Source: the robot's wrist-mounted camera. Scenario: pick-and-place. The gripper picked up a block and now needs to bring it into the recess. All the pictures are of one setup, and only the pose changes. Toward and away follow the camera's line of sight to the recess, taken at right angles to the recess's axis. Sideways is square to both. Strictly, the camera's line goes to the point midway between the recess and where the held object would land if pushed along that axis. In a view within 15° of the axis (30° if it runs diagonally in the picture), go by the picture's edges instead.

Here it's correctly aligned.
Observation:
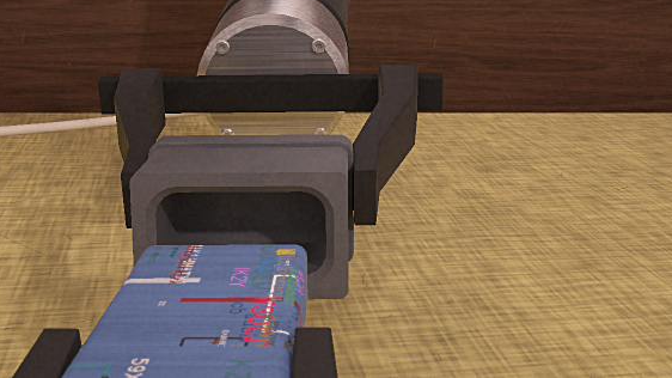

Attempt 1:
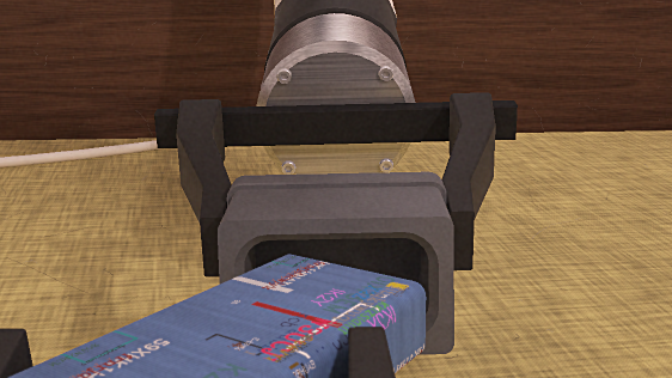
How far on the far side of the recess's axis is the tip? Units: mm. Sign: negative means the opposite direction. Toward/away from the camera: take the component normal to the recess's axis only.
-3.0
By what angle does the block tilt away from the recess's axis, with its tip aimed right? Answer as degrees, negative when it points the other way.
32
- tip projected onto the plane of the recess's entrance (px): (350, 275)
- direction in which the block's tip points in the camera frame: [0.54, -0.05, 0.84]
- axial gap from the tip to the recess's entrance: 13.5 mm

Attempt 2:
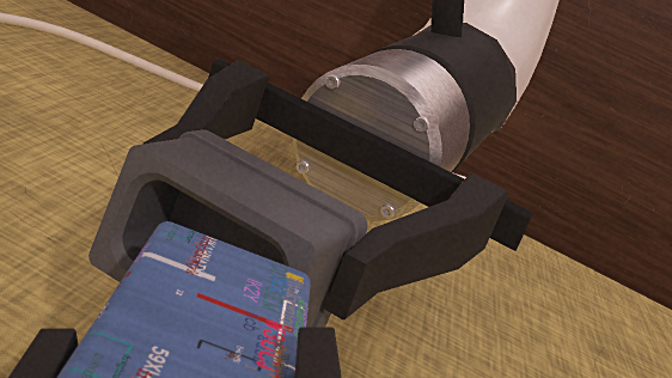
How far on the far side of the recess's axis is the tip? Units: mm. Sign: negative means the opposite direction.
-10.7
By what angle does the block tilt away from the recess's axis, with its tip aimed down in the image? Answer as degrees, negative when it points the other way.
-17
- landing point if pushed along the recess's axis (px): (245, 266)
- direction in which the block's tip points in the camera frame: [0.01, -0.14, 0.99]
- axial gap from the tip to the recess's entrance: 9.3 mm

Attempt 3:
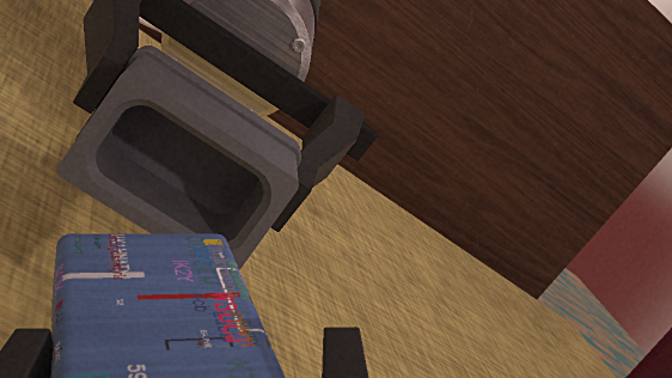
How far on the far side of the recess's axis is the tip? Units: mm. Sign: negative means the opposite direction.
9.0
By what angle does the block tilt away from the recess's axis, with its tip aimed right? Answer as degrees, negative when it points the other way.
-14
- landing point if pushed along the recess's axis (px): (163, 209)
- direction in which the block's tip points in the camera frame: [-0.32, -0.22, 0.92]
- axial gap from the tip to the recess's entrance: 32.5 mm

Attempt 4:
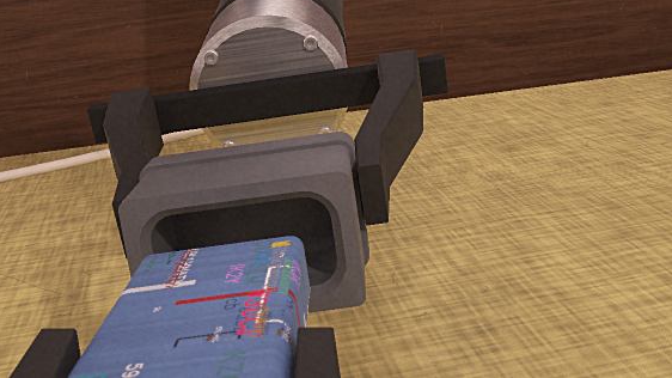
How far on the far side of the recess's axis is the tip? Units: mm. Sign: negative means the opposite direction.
1.6
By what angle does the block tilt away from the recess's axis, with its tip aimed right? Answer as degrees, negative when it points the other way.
0
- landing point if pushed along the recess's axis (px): (233, 257)
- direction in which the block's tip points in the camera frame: [0.01, -0.14, 0.99]
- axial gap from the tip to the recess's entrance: 10.3 mm

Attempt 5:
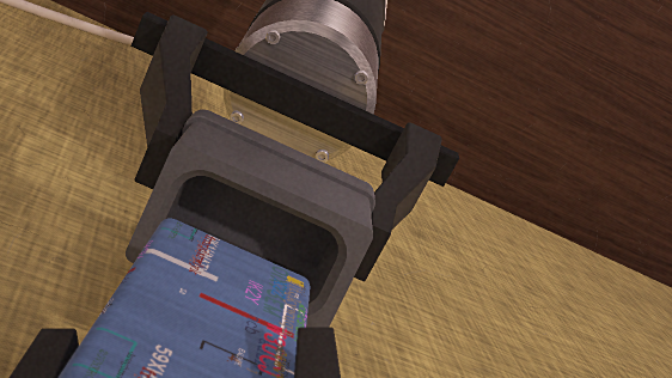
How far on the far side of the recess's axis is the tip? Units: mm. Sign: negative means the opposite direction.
-0.2
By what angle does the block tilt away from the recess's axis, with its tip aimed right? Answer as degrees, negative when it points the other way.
0
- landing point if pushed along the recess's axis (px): (238, 240)
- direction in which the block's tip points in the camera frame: [0.01, -0.14, 0.99]
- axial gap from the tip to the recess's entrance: 20.5 mm

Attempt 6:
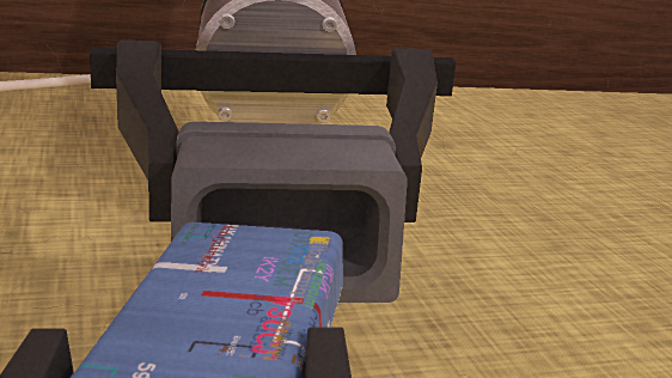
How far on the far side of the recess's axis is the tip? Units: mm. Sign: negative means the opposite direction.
-0.7
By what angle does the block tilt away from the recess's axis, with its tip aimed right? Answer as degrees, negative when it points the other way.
15
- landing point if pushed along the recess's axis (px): (261, 236)
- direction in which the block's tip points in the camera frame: [0.15, -0.26, 0.95]
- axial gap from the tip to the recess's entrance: 10.4 mm

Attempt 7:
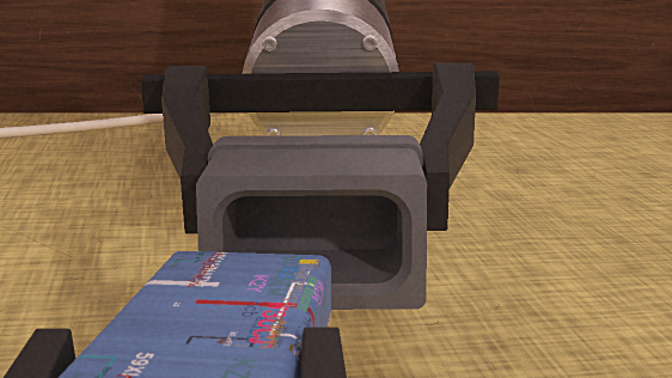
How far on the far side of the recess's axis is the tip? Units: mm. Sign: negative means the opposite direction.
6.6
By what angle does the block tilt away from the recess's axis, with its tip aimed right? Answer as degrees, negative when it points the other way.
6
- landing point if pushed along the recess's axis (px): (257, 260)
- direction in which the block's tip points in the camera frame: [0.11, -0.09, 0.99]
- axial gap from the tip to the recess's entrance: 13.1 mm
